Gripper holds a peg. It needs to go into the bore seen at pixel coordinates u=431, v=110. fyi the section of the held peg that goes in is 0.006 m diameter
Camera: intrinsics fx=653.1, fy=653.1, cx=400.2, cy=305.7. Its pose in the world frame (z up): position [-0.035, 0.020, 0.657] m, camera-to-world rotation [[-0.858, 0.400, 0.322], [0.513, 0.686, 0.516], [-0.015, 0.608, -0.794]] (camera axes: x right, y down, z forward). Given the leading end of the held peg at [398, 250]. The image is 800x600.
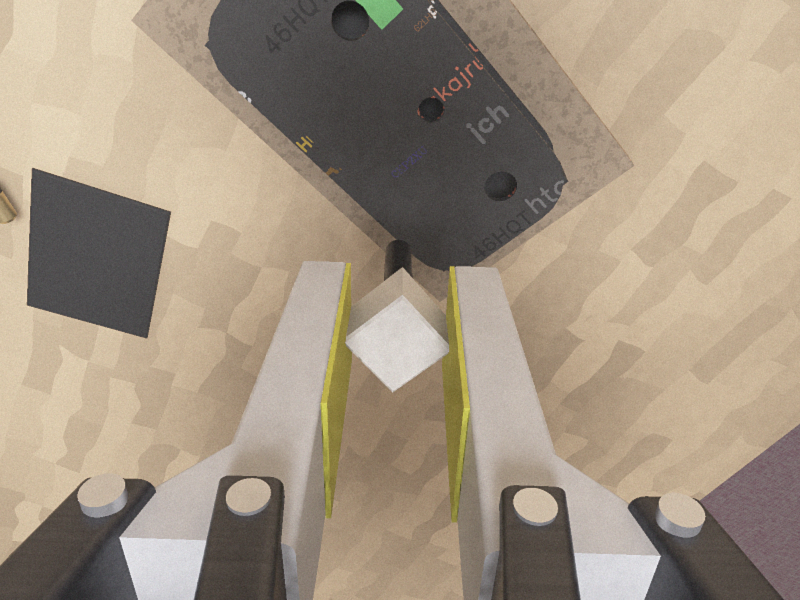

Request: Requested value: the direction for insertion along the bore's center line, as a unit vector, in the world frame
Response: [0.00, 0.00, -1.00]
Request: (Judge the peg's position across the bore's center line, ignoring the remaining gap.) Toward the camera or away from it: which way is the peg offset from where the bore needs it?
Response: Away
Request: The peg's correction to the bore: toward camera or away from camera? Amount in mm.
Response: Toward camera, 22 mm.
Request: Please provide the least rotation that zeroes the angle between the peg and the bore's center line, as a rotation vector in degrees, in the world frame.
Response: [-9, 6, 0]
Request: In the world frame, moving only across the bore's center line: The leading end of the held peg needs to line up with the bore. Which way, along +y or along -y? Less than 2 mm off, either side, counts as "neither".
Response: -y
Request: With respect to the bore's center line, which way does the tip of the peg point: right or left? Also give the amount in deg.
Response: left, 1 degree
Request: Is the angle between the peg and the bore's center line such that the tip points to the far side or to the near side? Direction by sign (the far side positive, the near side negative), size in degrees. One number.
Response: 11
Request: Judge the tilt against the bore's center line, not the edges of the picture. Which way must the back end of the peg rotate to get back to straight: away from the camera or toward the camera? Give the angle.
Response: Away from the camera, 11°
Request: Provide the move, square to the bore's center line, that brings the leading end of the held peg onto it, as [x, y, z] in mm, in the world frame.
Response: [-18.0, -15.3, 0.0]
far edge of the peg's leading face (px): [398, 259]
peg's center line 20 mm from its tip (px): [398, 286]
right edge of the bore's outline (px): [443, 110]
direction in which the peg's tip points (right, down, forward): [0.00, -0.44, 0.90]
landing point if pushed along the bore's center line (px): [400, 191]
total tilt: 11 degrees
